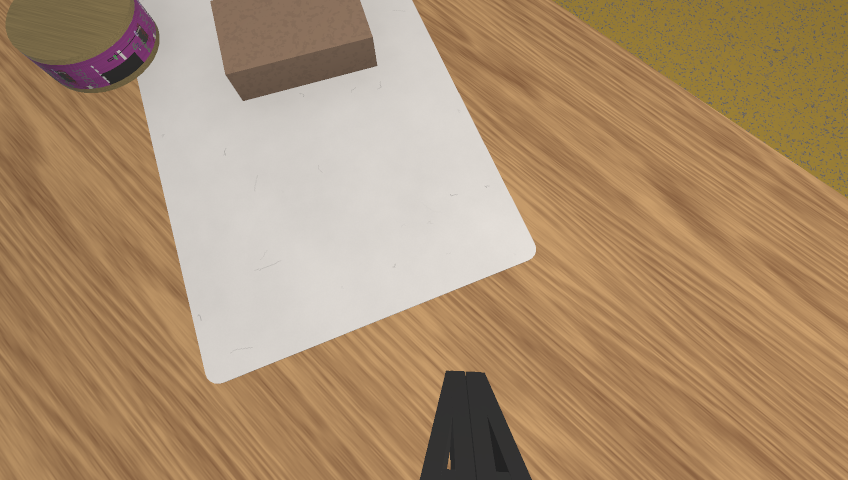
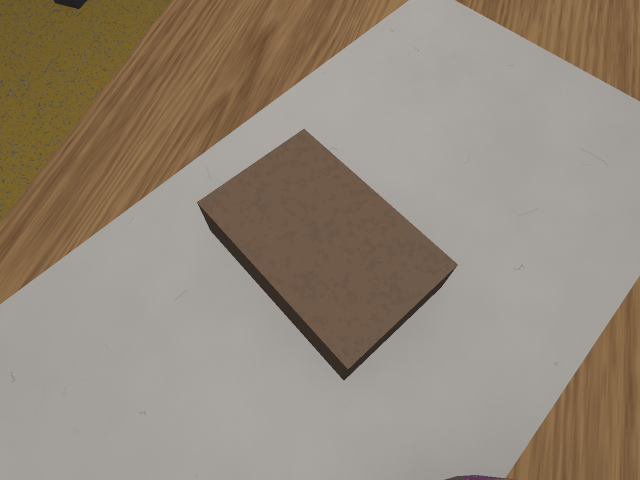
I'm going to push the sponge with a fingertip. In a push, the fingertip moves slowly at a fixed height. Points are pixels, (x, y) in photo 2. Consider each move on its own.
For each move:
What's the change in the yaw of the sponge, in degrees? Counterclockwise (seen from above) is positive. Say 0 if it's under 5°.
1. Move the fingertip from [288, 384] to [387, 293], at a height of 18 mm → 37
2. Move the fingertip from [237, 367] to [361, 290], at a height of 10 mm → 41
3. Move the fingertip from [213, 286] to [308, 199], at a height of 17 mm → -44
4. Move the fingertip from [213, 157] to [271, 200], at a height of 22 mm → 0
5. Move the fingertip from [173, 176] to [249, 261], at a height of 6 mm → 11
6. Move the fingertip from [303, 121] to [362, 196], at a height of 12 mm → 0
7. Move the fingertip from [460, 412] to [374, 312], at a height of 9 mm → 0
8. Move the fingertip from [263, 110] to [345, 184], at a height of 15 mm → -21
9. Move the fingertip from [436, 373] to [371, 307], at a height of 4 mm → 0
